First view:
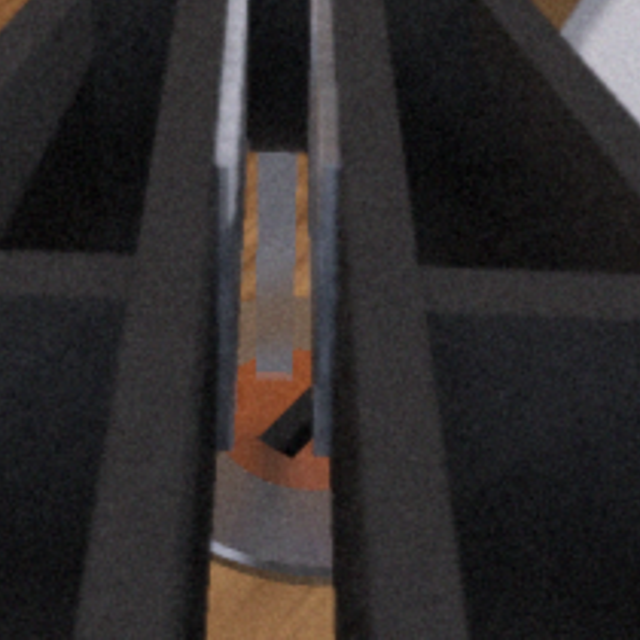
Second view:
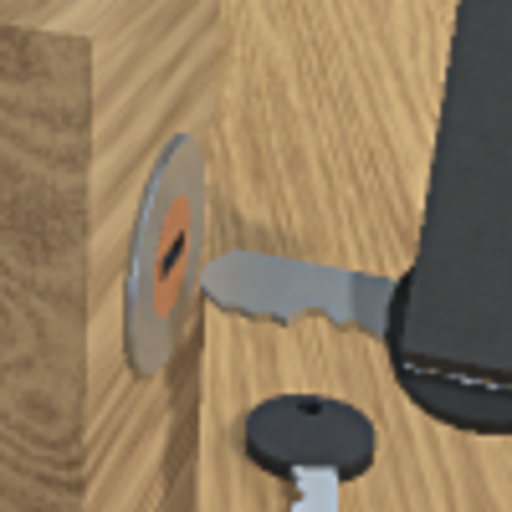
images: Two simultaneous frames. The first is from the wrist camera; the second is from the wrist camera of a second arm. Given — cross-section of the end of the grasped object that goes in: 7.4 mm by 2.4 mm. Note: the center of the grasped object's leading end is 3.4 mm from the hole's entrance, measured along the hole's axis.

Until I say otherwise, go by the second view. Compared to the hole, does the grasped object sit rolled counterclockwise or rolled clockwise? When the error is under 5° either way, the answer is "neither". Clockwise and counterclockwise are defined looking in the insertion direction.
Counterclockwise
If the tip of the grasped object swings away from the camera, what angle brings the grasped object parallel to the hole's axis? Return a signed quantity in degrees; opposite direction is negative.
0
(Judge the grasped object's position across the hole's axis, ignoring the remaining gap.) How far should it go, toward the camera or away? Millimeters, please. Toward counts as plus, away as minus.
+1.7 mm
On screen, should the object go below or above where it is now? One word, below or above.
above
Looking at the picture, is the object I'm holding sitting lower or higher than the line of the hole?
lower
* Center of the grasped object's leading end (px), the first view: (274, 368)
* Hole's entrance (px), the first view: (307, 415)
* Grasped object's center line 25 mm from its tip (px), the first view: (278, 56)
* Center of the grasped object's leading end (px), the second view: (202, 279)
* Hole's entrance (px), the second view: (171, 256)
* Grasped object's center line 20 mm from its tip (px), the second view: (387, 315)
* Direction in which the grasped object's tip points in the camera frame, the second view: [-0.92, -0.13, 0.36]
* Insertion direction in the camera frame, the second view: [-0.92, -0.13, 0.36]
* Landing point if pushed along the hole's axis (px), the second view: (172, 273)
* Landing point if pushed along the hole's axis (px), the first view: (273, 405)
